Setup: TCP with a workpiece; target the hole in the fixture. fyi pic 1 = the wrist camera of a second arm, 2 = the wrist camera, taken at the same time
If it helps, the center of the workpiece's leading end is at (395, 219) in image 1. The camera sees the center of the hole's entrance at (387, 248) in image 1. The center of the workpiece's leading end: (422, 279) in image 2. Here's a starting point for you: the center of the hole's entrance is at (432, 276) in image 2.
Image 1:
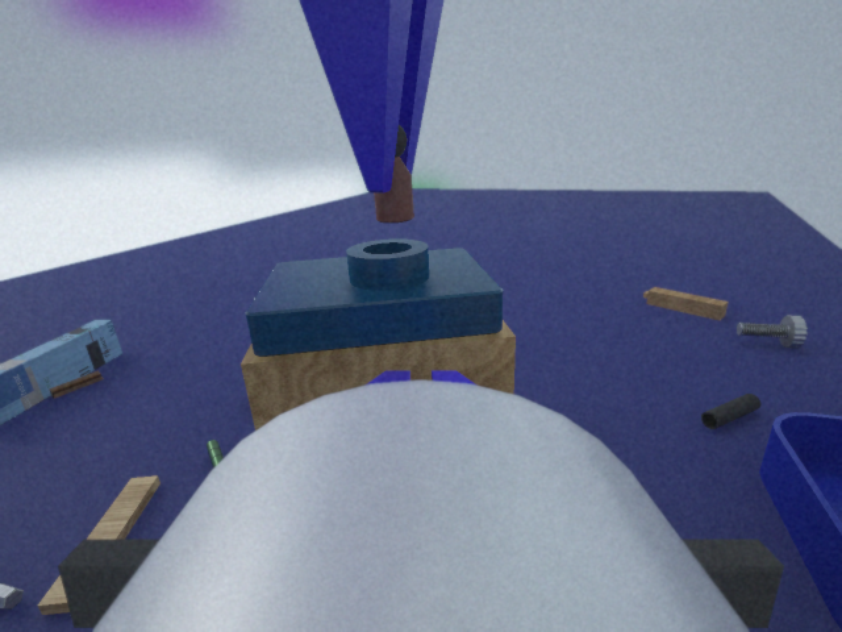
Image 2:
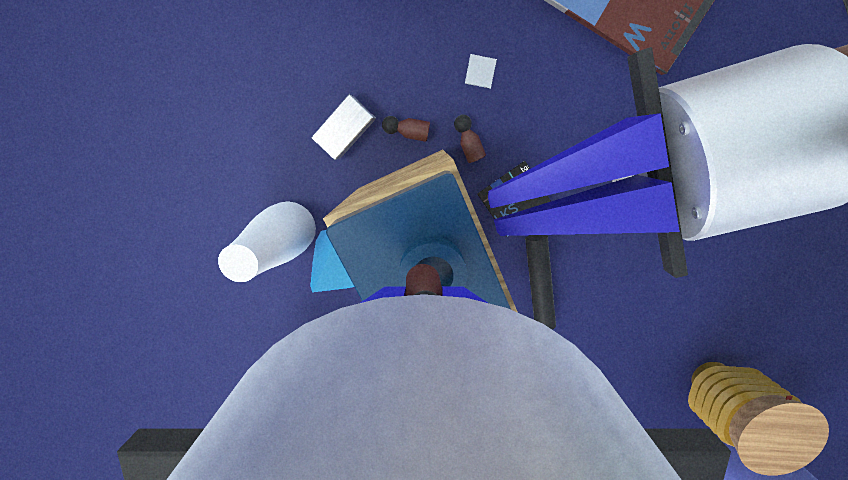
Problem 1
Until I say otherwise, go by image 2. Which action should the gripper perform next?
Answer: Tilt the workpiece's back end 2 degrees left, pivoting on its leading end. Move the workpiece 4.1 mm right and 2.3 mm to the far side. Then guide it straight in.
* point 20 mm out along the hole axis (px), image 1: (382, 189)
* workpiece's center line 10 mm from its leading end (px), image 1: (393, 189)
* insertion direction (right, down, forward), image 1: [0.05, 0.93, 0.38]
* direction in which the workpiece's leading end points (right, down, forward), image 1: [0.06, 0.91, 0.41]
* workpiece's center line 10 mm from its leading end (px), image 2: (423, 289)
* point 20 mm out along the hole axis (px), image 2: (434, 296)
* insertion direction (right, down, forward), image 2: [0.00, -0.27, 0.96]
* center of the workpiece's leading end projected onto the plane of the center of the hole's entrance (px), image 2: (422, 271)
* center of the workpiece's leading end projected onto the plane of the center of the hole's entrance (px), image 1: (397, 245)
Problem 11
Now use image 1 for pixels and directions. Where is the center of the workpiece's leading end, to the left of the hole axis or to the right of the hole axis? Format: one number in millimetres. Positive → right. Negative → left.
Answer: 3.6
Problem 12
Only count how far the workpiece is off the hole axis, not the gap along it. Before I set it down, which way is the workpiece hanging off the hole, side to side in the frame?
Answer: Right
